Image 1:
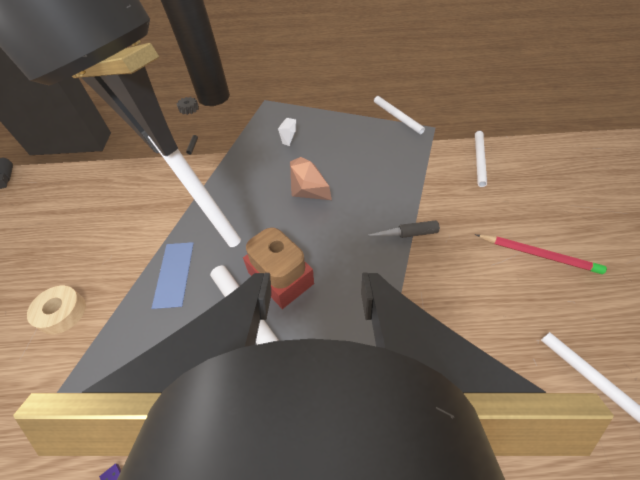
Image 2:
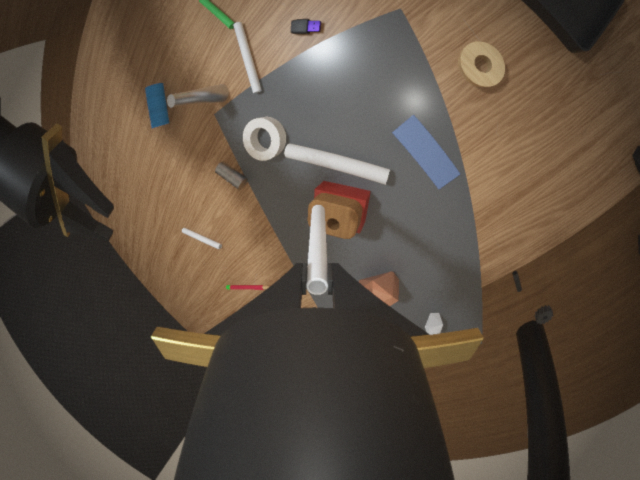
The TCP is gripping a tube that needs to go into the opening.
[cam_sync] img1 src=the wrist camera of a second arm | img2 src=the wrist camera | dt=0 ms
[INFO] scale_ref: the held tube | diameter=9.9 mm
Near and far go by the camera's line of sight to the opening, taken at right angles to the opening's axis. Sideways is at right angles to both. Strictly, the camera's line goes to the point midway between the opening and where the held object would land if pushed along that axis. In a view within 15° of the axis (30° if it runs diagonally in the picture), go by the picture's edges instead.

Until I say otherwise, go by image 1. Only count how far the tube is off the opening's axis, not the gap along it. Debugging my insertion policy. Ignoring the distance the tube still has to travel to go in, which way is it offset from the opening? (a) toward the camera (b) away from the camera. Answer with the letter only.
a
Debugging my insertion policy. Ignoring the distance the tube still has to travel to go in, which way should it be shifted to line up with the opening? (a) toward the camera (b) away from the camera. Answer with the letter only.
b
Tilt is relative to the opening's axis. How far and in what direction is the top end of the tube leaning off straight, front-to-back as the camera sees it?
16° away from the camera
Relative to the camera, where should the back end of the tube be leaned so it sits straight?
Toward the camera
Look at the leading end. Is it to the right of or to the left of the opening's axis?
left
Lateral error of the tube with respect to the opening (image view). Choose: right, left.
Left
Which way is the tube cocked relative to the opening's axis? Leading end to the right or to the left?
right
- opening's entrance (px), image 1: [276, 245]
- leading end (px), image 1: [234, 242]
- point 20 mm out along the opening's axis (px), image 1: [273, 231]
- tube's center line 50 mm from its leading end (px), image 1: [196, 189]
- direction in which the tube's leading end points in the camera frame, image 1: [0.34, 0.69, 0.63]
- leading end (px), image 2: [318, 210]
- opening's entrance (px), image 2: [333, 224]
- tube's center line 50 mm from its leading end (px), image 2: [317, 241]
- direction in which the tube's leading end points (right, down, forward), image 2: [0.00, -0.48, 0.88]
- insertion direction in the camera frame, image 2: [0.35, -0.52, 0.78]
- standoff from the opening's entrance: 40 mm
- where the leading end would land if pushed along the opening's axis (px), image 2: [334, 192]
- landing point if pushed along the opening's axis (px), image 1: [245, 270]
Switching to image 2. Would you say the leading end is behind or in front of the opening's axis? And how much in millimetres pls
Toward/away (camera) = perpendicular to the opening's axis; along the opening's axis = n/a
in front, 30 mm
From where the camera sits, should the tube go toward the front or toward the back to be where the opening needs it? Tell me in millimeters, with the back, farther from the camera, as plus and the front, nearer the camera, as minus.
+30 mm
